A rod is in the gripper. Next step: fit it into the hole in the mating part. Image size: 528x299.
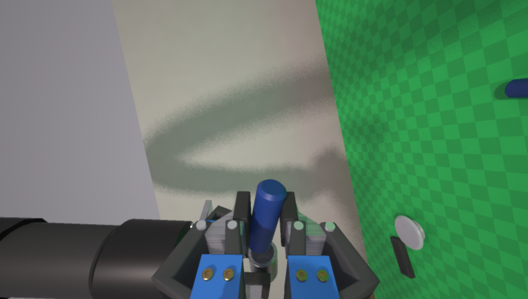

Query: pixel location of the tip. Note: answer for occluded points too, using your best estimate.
(258, 243)
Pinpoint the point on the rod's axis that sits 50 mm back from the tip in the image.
(272, 188)
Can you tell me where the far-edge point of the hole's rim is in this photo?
(261, 241)
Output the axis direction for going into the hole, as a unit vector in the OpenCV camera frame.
[0.05, 0.82, 0.56]
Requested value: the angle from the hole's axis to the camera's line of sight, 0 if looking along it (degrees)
29 deg
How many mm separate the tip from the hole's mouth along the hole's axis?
17.4 mm
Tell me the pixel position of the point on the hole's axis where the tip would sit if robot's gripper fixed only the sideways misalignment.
(261, 237)
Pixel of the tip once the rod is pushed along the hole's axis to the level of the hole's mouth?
(260, 257)
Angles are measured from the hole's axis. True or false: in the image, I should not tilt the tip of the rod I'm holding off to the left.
True
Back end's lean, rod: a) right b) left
a
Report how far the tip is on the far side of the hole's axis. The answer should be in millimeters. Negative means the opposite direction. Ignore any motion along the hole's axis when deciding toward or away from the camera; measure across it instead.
-3.7
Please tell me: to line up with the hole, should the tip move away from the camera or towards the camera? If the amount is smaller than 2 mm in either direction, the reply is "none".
away
